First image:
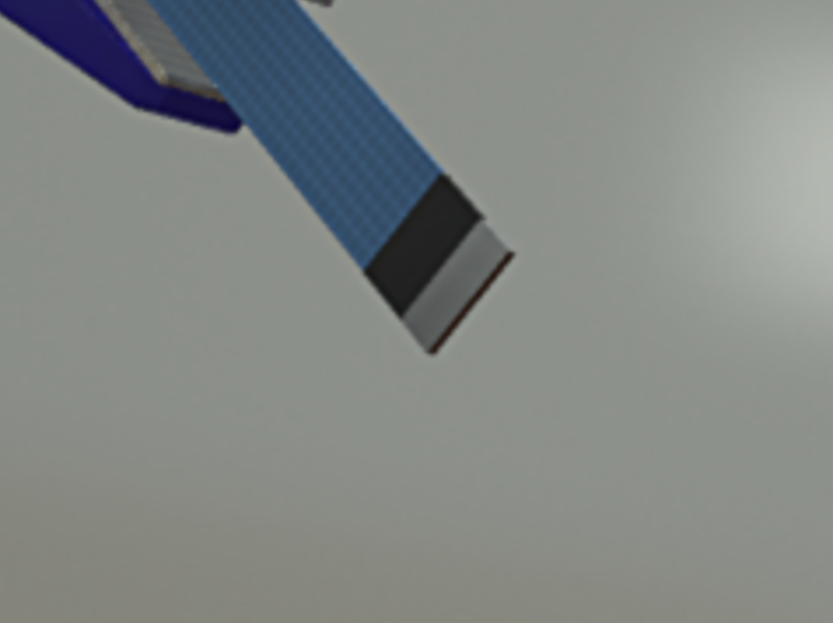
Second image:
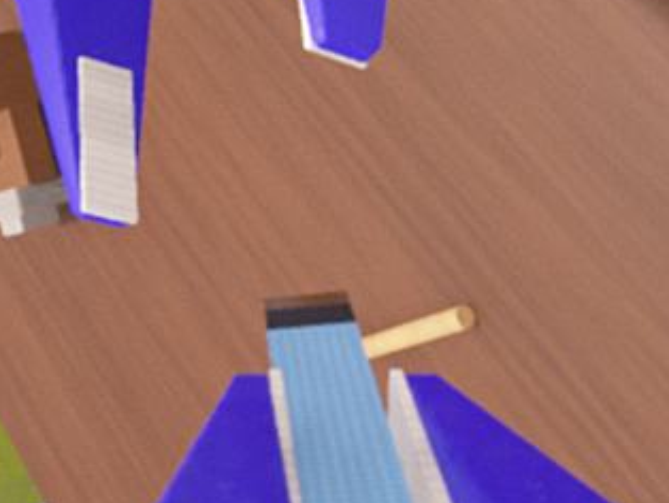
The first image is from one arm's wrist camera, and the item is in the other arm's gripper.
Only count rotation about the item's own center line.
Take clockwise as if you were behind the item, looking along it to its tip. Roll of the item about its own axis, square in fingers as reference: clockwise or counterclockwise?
counterclockwise
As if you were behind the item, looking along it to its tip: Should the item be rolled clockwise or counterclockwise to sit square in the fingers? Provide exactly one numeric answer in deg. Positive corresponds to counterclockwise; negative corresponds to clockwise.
-6
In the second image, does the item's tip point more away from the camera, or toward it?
away
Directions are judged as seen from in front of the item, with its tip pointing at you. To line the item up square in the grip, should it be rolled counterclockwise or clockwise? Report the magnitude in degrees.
counterclockwise, 6 degrees
